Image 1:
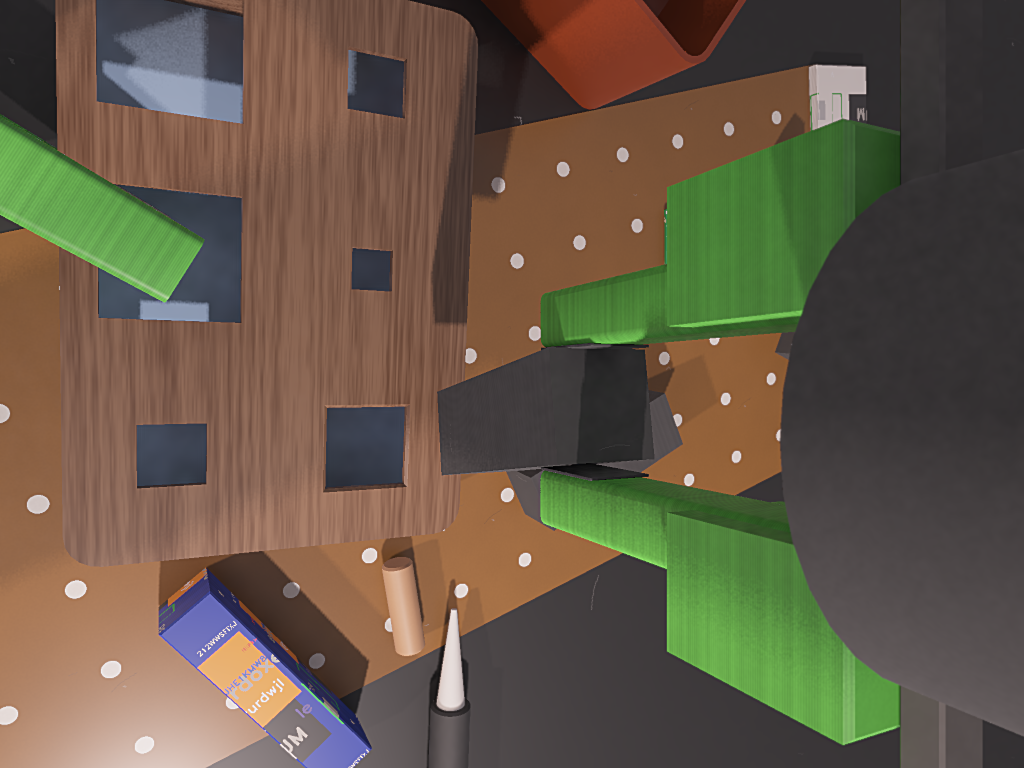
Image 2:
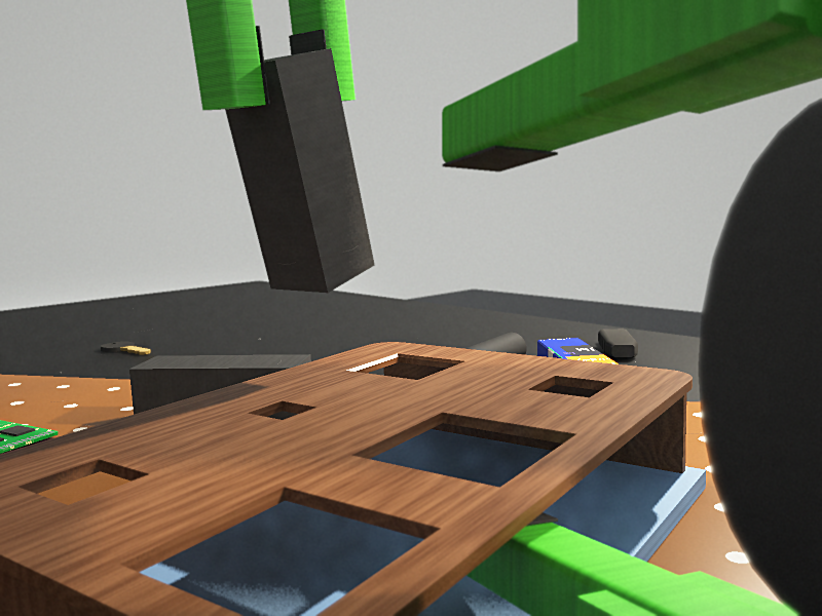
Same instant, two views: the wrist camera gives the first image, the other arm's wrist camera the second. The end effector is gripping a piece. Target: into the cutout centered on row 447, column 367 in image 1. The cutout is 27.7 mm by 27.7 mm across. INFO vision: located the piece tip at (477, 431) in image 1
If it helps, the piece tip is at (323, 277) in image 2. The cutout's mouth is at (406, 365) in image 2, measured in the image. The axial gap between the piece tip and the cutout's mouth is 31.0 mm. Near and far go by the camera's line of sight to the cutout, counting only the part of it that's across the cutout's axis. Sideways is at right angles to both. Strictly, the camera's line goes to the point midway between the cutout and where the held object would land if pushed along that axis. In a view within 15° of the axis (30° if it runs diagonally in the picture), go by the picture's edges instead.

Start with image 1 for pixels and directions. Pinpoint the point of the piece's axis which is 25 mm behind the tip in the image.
(511, 424)
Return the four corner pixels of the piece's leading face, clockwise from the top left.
(437, 391), (511, 391), (517, 470), (441, 475)
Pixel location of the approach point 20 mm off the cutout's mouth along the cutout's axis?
(383, 459)
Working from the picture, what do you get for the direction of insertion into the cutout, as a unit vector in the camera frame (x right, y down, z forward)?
[-0.44, -0.11, 0.89]
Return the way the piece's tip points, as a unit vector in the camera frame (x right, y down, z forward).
[-0.43, 0.15, 0.89]
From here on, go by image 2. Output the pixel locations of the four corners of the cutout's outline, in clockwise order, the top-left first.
(350, 370), (398, 354), (462, 361), (416, 379)
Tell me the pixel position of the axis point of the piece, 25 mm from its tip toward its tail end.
(307, 207)
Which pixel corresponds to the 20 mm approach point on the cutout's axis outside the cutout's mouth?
(404, 308)
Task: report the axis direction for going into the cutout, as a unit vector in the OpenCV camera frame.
[0.04, 0.99, 0.15]
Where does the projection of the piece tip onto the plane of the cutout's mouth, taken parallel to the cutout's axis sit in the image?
(328, 363)
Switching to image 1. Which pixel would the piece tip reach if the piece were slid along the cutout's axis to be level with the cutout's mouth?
(443, 417)
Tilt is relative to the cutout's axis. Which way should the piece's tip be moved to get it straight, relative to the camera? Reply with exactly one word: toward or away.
toward
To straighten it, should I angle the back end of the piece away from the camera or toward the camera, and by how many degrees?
Away from the camera, 7 degrees
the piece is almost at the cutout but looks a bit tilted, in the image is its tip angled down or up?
its tip is angled down.
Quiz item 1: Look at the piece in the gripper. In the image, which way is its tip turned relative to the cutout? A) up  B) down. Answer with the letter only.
B
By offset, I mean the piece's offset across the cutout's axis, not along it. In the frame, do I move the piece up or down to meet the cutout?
down
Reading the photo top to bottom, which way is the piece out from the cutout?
Toward the top
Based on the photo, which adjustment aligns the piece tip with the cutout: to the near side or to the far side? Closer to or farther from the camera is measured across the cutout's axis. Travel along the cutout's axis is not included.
near side
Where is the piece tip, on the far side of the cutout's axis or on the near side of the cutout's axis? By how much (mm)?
far side, 20 mm
